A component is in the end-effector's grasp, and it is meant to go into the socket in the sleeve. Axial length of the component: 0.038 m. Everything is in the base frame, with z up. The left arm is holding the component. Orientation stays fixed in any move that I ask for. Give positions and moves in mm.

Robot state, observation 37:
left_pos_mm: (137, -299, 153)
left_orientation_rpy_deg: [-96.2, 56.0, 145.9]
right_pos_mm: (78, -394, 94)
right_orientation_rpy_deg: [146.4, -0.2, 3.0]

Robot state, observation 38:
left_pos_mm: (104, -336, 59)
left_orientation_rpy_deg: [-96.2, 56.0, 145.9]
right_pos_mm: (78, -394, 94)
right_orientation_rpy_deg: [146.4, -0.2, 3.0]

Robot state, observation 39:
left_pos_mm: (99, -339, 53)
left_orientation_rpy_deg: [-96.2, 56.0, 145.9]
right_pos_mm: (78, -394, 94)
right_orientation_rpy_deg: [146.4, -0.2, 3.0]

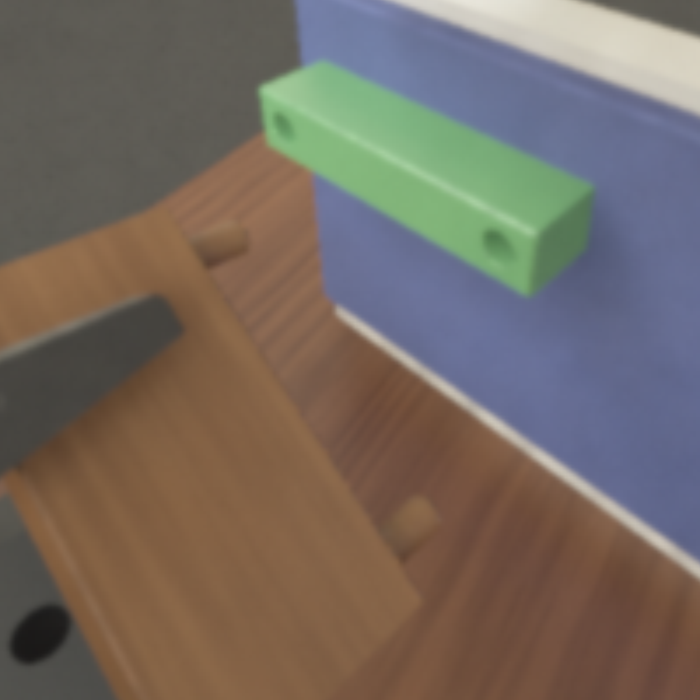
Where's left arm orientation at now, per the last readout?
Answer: [-96.2, 56.0, 145.9]

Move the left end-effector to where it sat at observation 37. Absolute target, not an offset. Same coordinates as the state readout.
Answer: (137, -299, 153)

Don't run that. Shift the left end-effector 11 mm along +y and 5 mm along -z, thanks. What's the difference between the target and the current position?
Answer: (0, 11, -5)
